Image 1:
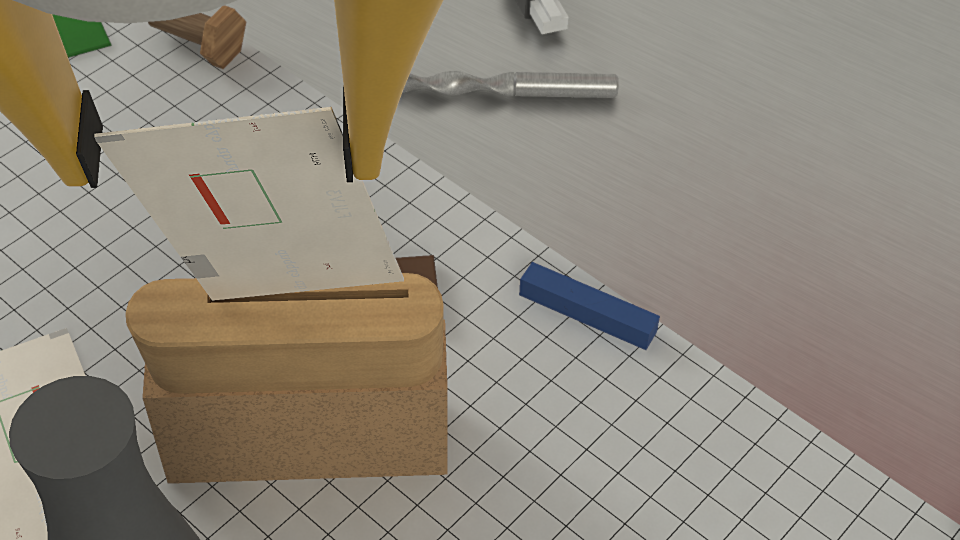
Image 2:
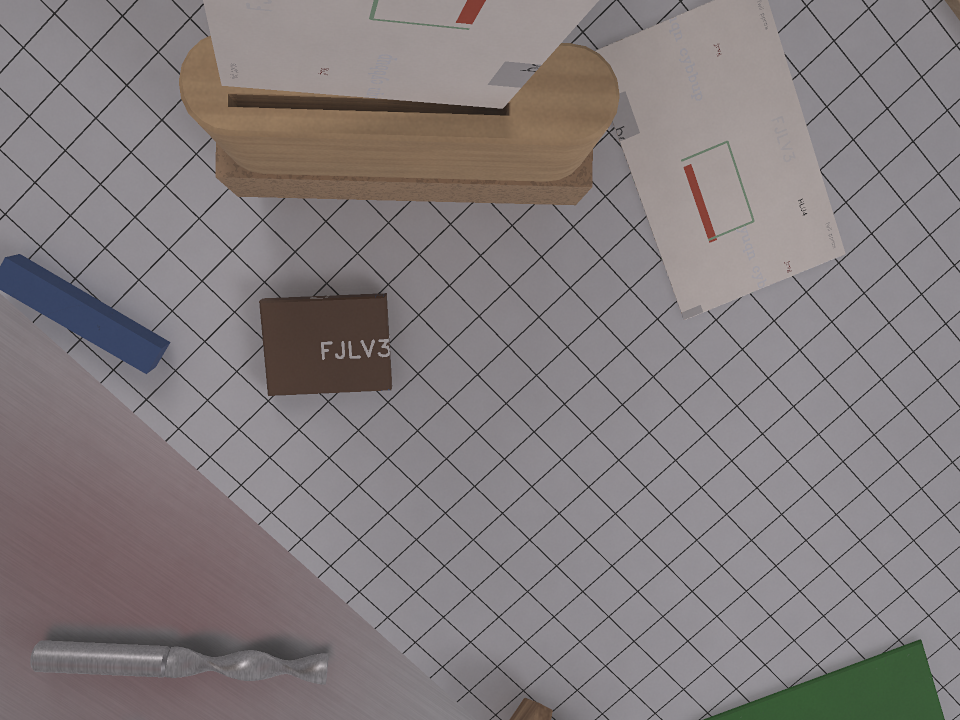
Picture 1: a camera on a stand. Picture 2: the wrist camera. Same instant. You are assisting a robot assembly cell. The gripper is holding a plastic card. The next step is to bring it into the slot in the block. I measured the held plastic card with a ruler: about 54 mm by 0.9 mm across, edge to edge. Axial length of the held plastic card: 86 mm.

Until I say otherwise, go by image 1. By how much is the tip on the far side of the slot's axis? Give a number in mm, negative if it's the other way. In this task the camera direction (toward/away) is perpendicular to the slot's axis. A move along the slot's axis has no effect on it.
0
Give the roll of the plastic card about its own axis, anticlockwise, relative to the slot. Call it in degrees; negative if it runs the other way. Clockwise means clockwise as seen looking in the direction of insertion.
0
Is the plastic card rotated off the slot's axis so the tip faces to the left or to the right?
right
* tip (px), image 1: x=307, y=289
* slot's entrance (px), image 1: x=308, y=295
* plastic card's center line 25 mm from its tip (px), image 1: x=283, y=248
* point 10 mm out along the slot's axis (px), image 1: x=305, y=279
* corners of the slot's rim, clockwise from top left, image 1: x=207, y=294, x=408, y=289, x=408, y=297, x=207, y=302
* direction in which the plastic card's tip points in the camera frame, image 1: [0.14, 0.44, 0.89]
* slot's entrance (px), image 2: x=369, y=104
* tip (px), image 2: x=367, y=95
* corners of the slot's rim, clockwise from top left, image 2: x=227, y=93, x=509, y=102, x=509, y=115, x=227, y=106
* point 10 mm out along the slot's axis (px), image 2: x=366, y=88
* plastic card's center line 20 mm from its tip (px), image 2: x=378, y=61
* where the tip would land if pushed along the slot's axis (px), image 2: x=368, y=102
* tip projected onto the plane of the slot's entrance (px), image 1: x=308, y=296
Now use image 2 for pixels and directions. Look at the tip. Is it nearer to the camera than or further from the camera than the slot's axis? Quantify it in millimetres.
0 mm
